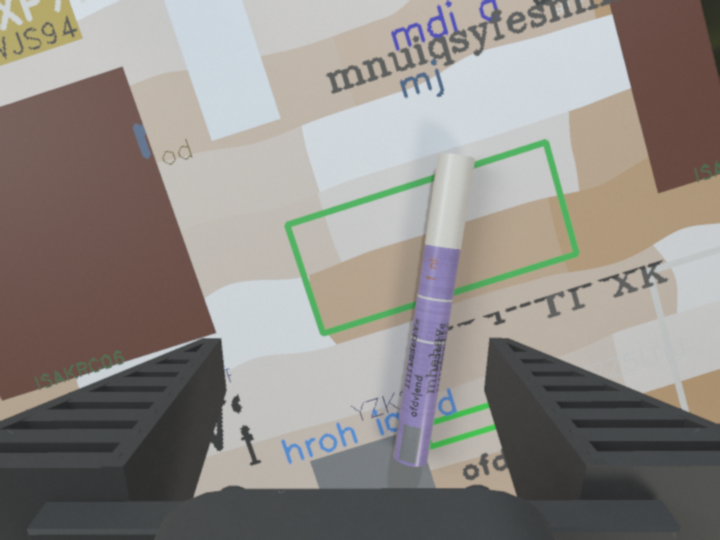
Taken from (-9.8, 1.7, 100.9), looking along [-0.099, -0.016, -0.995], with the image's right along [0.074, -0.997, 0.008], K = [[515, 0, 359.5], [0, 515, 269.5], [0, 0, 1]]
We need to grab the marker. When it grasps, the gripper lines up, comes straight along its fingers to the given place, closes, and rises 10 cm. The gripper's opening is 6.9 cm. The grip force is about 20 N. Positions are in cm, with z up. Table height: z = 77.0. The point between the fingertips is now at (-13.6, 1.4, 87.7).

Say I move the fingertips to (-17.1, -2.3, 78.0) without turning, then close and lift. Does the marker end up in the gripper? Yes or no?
Yes

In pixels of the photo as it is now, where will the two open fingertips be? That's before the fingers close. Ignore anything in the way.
(355, 385) and (505, 385)

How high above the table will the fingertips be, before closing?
1.0 cm
